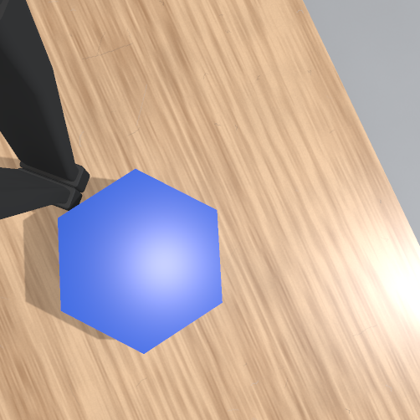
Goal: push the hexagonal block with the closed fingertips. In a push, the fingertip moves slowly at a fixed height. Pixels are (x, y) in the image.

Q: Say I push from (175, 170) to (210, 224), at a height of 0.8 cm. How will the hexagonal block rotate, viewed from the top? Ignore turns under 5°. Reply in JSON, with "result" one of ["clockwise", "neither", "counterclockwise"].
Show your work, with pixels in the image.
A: In the image, it goes mostly down.
The center of mass is at (141, 260).
The push's line passes right of the center of mass.
Pushing down, right of the center of mass, turns it clockwise.
Answer: {"result": "clockwise"}
